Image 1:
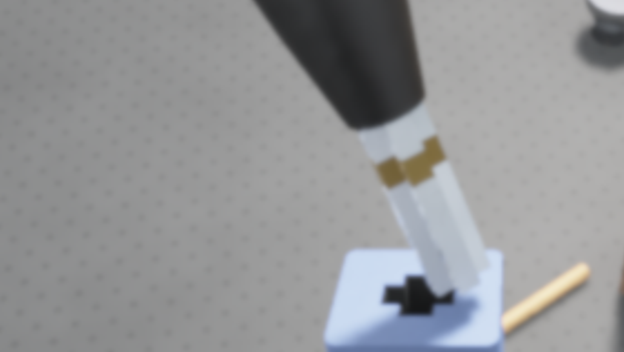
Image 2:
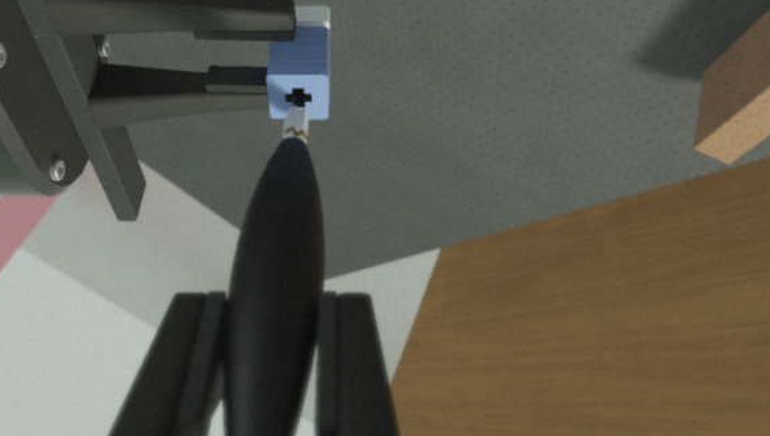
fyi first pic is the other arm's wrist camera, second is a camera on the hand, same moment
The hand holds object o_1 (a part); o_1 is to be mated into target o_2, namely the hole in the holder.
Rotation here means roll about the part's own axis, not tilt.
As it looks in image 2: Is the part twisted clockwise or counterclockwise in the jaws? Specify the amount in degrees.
Counterclockwise, 25°
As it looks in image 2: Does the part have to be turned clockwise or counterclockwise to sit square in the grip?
Clockwise
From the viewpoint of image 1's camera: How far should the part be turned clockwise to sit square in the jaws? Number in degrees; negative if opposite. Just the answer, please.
+25
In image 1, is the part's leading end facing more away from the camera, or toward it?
Away
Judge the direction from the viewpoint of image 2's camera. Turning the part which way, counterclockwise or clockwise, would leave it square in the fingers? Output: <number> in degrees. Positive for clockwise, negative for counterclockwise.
+25
